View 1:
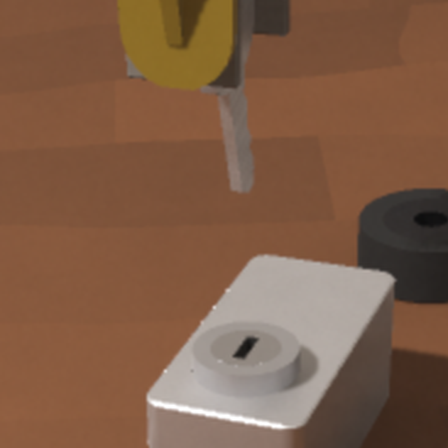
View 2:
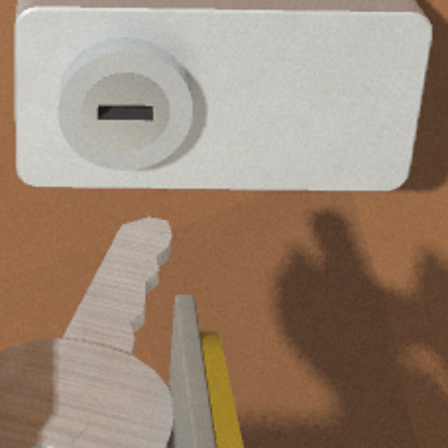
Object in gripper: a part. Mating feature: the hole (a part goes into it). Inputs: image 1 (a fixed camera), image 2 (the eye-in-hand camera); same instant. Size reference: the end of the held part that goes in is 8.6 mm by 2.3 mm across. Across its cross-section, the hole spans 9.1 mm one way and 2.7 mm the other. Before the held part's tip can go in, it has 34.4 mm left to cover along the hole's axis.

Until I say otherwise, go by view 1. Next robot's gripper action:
Swing the part's rear end 5.4° right and 17.9° away from the camera, pivoting on its leading end. Move the part 3 mm towards the camera. Then slide it straight in.
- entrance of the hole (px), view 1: (245, 347)
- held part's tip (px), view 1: (245, 187)
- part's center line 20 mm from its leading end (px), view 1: (235, 108)
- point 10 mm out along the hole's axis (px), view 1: (245, 305)
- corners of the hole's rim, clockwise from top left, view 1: (247, 336), (259, 338), (244, 359), (231, 357)
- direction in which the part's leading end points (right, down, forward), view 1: [0.19, 0.57, 0.80]
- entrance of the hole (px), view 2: (125, 112)
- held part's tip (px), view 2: (158, 225)
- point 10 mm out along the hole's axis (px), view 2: (127, 143)
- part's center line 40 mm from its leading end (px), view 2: (61, 429)
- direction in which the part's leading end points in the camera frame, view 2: [0.32, -0.43, 0.85]
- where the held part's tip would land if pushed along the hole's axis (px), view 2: (144, 107)
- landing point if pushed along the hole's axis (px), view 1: (246, 339)
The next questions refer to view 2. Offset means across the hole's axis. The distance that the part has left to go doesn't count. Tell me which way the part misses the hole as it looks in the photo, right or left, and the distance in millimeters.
Right, 3 millimeters
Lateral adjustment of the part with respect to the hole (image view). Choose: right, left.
Left
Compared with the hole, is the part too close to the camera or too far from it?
Too close
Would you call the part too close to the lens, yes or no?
Yes
